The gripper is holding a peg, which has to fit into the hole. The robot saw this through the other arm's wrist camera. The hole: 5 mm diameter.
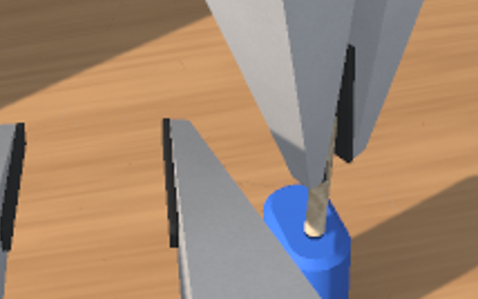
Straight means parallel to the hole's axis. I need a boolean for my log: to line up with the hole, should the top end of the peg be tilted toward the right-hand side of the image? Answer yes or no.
no
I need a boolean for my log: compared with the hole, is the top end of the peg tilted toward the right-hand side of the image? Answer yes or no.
yes
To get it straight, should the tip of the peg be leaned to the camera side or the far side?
Lean it 11° to the far side.
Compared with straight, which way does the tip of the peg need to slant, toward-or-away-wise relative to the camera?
Away from the camera
